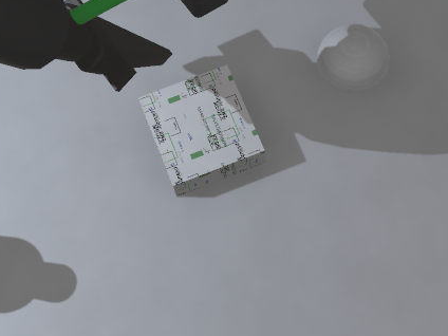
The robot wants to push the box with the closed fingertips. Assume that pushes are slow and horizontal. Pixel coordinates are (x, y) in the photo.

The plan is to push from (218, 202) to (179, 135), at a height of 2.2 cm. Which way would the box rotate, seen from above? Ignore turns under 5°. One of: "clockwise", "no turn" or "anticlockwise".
clockwise
